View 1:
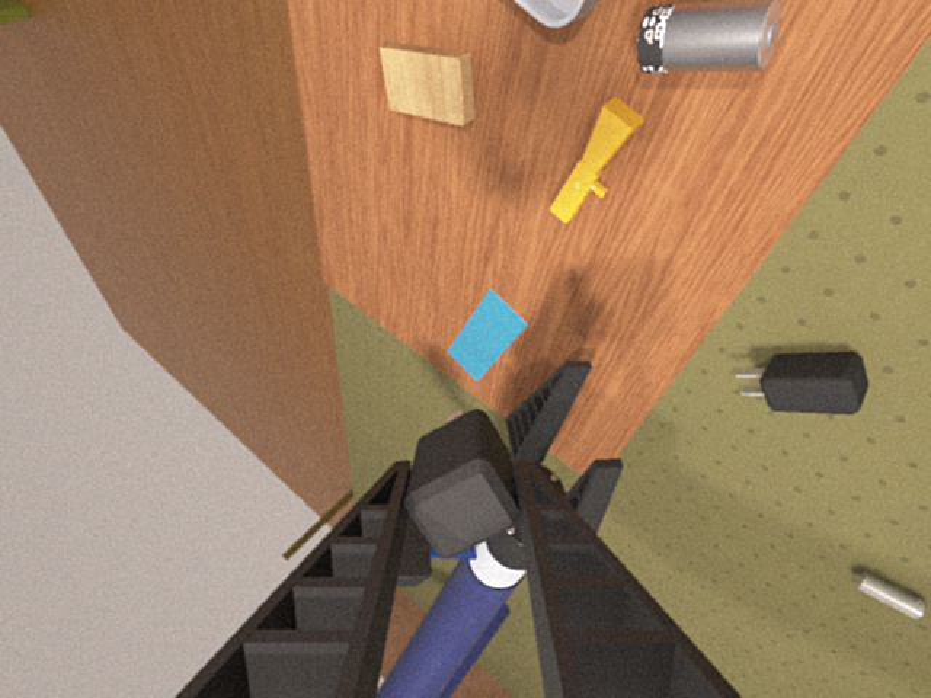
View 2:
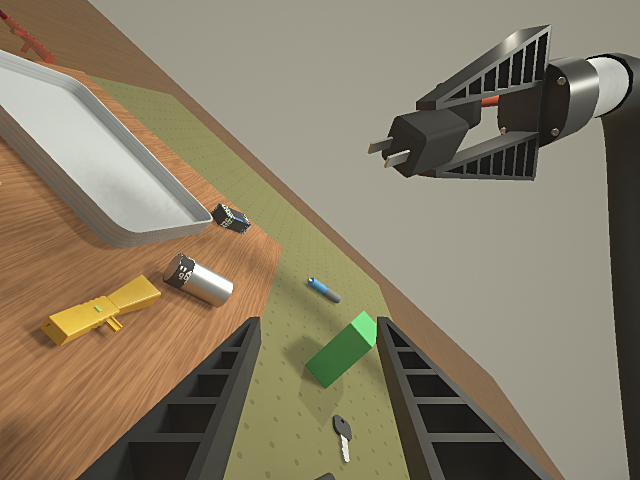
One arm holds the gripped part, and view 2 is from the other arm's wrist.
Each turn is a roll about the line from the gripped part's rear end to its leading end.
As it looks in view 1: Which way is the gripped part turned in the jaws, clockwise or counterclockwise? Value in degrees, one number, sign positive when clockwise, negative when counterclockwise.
-30
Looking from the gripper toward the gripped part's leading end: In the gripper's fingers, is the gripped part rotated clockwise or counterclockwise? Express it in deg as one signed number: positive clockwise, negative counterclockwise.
-30
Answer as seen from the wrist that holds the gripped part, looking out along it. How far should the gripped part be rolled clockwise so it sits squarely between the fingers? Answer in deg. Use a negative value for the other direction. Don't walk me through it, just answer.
30
